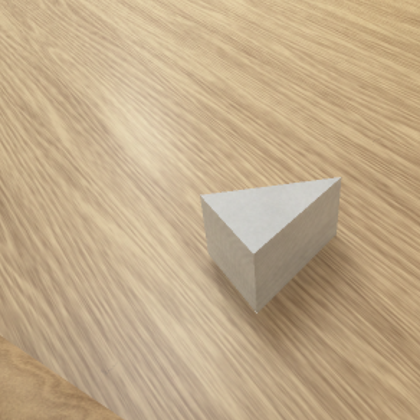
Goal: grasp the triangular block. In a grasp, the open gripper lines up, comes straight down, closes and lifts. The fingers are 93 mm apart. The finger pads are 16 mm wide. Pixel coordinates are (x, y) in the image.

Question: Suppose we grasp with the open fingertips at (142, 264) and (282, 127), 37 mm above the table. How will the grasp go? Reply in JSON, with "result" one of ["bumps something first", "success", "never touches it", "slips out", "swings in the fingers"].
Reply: {"result": "never touches it"}
